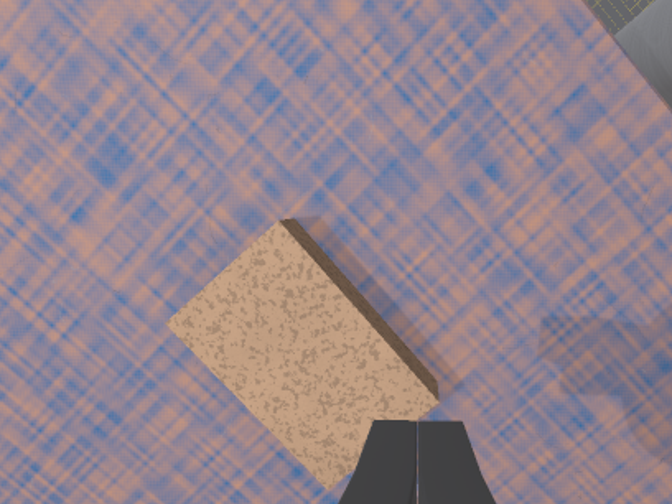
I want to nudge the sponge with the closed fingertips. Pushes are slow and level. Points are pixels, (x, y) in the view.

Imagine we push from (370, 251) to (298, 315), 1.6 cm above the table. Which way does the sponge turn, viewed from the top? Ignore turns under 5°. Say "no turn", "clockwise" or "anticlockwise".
anticlockwise
